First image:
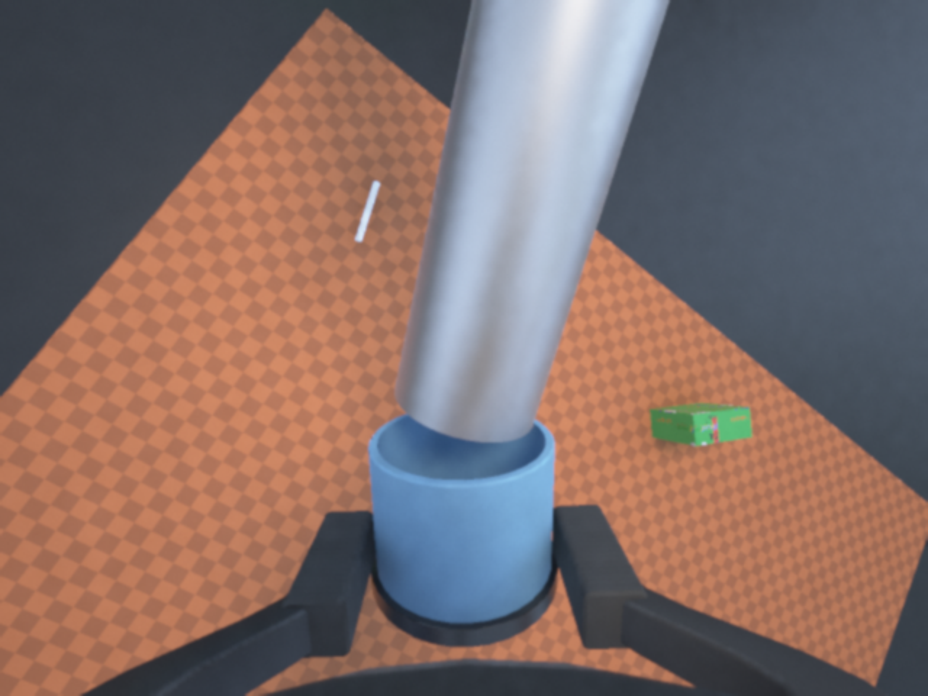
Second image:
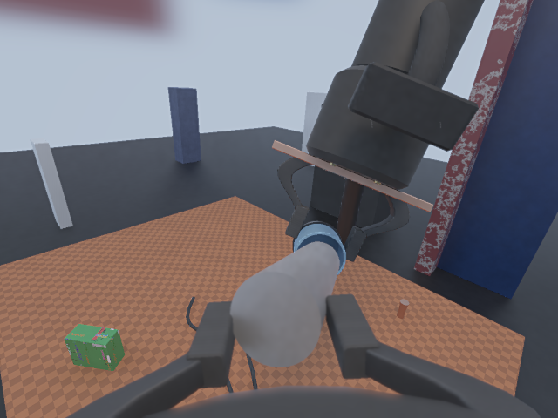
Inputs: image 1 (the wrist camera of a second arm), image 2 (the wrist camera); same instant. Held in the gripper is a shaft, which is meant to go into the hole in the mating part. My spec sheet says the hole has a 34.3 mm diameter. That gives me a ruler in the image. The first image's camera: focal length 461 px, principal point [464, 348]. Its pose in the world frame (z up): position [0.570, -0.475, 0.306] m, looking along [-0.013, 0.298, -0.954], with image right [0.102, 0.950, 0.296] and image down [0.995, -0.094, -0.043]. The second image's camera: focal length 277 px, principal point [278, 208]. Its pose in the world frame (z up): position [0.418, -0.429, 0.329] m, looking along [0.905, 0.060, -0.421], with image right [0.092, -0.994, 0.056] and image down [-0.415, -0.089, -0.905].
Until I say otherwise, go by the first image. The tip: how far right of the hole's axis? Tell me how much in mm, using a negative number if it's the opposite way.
0.8

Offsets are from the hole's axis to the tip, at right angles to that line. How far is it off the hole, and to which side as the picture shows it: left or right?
0.8 mm to the right

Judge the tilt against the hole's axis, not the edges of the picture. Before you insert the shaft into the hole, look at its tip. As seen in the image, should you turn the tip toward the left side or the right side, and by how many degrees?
The right side, 14 degrees

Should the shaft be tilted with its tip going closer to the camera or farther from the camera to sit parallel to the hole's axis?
Closer

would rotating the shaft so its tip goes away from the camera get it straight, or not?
no
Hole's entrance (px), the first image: [461, 436]
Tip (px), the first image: [464, 402]
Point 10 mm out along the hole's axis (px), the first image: [460, 390]
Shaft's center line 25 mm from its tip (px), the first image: [494, 286]
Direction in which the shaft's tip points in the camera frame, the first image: [-0.23, 0.92, 0.33]
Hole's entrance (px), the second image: [319, 257]
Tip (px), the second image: [318, 262]
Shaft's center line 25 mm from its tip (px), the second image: [313, 269]
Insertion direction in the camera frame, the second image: [0.07, -0.16, 0.98]
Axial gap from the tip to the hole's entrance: 6.8 mm
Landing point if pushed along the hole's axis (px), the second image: [317, 259]
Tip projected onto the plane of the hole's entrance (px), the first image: [465, 432]
